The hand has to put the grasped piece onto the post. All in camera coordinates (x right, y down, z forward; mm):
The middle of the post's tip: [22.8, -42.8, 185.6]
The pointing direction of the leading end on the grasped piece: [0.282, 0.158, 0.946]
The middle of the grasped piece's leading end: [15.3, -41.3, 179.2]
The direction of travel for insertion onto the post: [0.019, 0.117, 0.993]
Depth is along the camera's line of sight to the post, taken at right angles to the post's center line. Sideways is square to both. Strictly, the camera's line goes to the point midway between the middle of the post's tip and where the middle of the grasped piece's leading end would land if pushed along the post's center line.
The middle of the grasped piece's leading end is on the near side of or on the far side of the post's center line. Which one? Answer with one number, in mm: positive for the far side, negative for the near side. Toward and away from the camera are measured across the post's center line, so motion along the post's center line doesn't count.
-3.9

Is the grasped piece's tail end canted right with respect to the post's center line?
no

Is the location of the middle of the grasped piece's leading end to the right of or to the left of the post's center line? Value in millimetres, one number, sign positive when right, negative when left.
-6.6
